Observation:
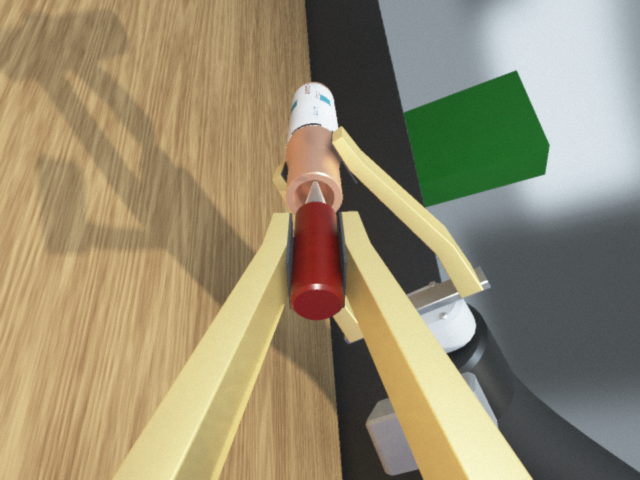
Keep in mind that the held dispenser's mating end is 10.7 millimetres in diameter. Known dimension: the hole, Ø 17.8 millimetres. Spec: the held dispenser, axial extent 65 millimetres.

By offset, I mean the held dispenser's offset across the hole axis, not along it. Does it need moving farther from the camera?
Yes.
